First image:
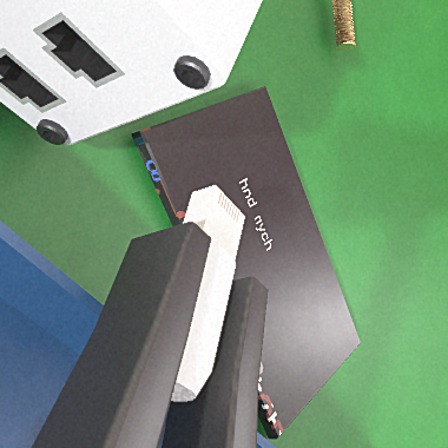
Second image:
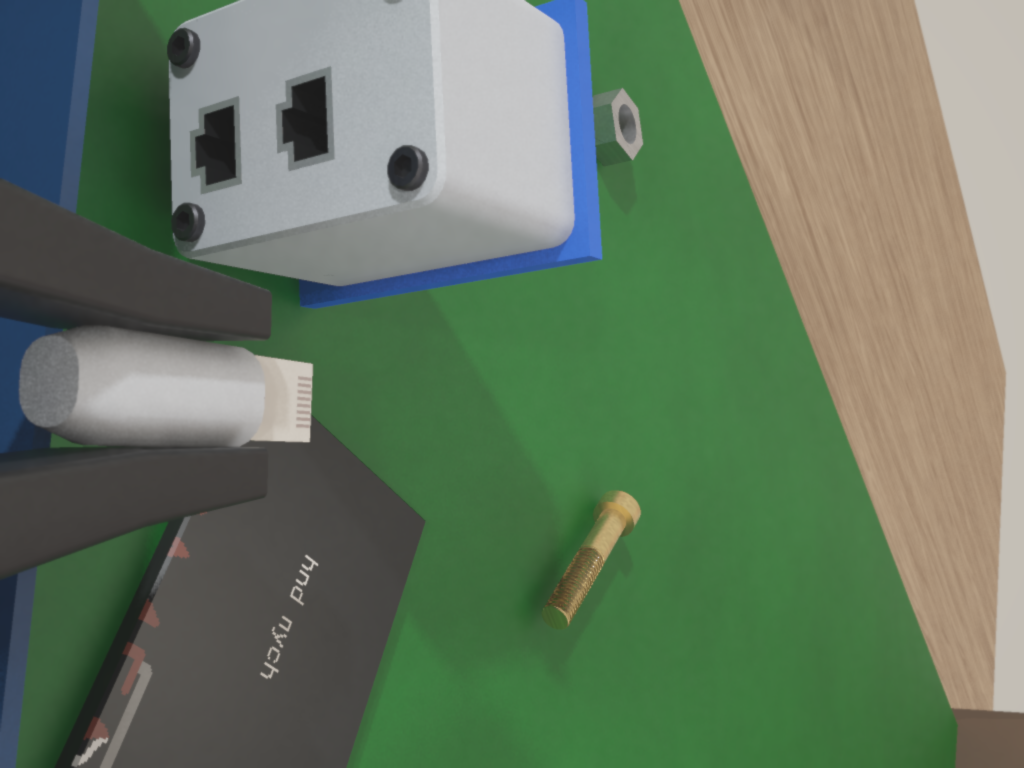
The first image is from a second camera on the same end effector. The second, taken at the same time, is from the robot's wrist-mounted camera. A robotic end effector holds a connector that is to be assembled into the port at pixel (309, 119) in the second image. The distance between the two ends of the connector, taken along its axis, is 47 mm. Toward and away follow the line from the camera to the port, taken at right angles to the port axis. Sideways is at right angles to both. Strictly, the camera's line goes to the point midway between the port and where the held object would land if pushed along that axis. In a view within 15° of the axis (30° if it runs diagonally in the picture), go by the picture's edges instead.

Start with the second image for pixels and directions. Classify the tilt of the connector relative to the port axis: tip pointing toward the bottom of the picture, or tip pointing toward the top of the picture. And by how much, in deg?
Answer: 3° down
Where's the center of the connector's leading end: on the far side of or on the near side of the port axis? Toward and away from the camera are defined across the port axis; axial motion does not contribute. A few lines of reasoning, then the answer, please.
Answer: The second image: tip at [293, 402], port at [309, 119]
The first image: tip at [219, 203], port at [79, 52]
Let g be the gap along the axis, d the offset away from the second image's camera, and s the offset downward in the second image
s ≈ 42.5 mm
In the second image it looks -10.4 mm out along the axis: 0.71 g + 0.69 d - 0.12 s = -10.4
In the first image it looks 40.4 mm across the axis (right is positive): -0.56 d + 0.83 s = 40.4
Solving: g = 1.4 mm, d = -9.2 mm
=> Near side
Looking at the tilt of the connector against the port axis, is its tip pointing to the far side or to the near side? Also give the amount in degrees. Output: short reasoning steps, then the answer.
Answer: If it were straight, the connector would be seen about 44° from end-on
It's seen about 34° from end-on
Its tail end leans 44 - 34 = 10° to the near side, so its tip points to the far side
=> 10° to the far side
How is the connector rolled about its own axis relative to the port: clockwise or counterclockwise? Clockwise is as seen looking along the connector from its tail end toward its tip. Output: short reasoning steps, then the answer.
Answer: Across its tip, its midline runs from [291, 441] to [294, 364]
Matched to the port, that would run from [294, 441] to [292, 364]
So it's rolled about 5° clockwise
=> Clockwise
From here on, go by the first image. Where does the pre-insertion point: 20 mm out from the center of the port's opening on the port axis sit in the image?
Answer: [29, 132]
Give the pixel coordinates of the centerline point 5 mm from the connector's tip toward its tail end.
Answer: [215, 220]
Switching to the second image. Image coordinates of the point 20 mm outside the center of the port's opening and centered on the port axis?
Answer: [209, 82]
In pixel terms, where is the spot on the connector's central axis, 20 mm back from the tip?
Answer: [208, 395]
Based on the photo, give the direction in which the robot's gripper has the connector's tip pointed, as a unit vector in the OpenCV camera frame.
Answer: [0.38, 0.07, 0.92]
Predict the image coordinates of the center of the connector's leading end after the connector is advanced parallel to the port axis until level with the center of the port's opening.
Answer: [300, 403]
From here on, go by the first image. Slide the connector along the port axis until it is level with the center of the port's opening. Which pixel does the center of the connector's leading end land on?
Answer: [221, 198]
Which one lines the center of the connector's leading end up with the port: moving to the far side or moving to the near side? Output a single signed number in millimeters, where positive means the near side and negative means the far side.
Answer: 22.9
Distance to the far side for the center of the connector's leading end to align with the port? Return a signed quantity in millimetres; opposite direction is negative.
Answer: -22.9
